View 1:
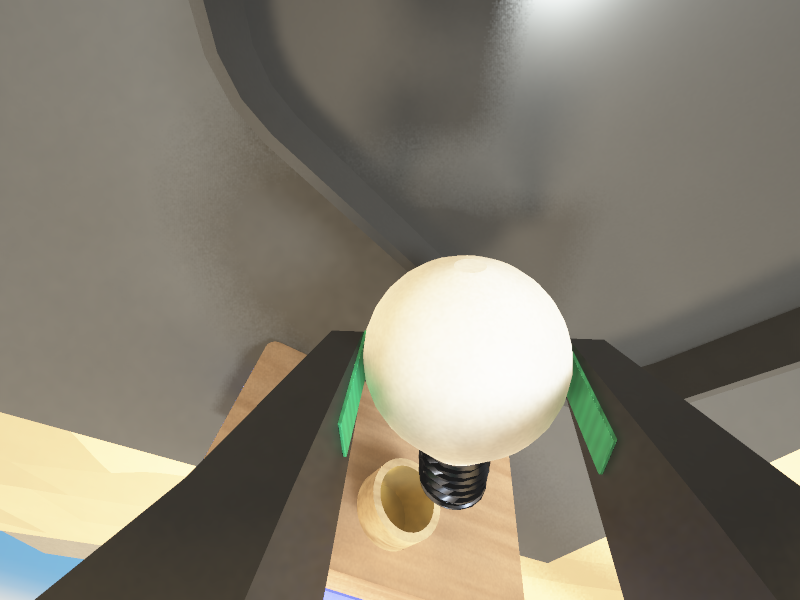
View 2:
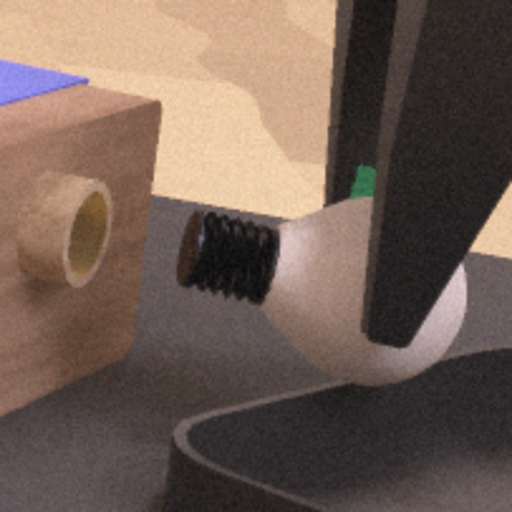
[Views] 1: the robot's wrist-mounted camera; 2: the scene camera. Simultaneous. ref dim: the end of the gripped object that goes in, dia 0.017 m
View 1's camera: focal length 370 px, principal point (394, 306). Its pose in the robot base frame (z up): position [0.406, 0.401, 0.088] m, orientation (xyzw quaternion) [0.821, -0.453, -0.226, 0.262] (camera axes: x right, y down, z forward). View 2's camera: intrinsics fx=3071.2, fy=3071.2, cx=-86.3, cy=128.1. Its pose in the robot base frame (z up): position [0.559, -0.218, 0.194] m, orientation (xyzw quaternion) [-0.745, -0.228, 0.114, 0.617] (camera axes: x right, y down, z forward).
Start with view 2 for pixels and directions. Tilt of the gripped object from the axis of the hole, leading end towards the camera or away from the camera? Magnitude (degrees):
Towards, 33 deg
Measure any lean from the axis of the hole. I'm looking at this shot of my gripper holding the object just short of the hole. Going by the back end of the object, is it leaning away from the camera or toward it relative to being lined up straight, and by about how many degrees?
Away from the camera, 33°
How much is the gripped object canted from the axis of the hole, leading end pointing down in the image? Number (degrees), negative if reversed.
0
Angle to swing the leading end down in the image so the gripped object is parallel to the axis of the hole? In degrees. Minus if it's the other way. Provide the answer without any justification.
0
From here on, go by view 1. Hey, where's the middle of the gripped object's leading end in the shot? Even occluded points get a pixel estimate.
(452, 478)
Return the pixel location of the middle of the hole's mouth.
(407, 497)
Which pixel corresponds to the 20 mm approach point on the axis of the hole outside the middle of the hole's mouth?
(447, 473)
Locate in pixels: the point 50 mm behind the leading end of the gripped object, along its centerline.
(466, 308)
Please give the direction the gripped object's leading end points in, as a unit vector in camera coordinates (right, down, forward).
[0.03, 0.85, 0.52]
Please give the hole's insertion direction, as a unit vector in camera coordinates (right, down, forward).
[-0.49, 0.63, 0.61]
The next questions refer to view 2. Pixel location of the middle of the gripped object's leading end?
(187, 247)
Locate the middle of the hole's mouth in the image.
(88, 234)
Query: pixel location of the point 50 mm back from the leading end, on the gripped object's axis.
(420, 303)
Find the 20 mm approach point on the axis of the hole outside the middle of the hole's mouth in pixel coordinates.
(175, 255)
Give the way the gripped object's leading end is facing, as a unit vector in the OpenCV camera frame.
[-0.97, -0.23, -0.11]
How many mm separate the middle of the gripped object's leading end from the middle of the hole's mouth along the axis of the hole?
22.4 mm
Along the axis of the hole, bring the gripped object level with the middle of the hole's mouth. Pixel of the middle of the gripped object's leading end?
(89, 223)
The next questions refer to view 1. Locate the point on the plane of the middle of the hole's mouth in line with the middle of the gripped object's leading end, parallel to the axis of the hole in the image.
(406, 505)
